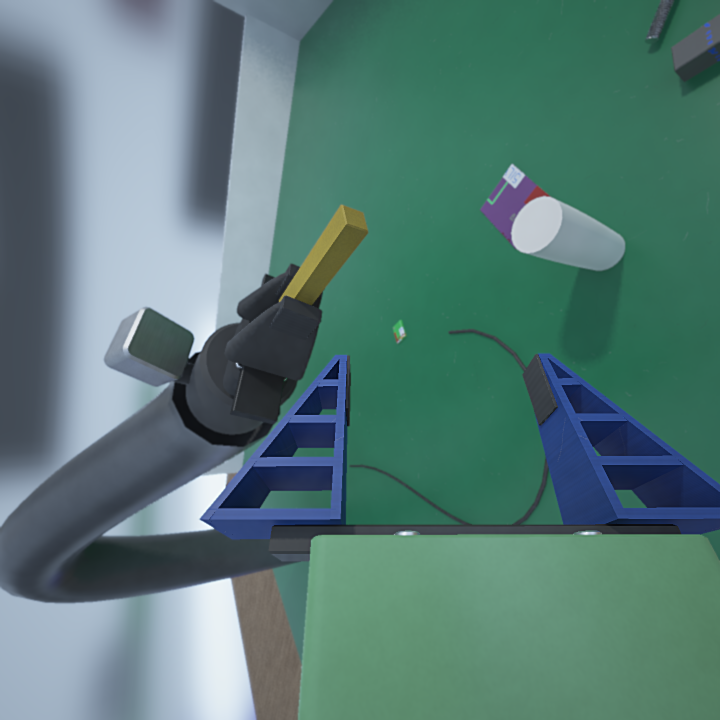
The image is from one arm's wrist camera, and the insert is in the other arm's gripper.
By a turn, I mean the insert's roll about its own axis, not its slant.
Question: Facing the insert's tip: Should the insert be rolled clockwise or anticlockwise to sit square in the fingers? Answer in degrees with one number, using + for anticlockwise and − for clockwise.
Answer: -15
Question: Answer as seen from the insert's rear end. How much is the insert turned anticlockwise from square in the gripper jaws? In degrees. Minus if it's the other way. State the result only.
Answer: -15
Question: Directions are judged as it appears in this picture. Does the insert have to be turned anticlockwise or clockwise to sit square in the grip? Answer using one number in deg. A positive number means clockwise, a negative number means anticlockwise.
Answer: +15
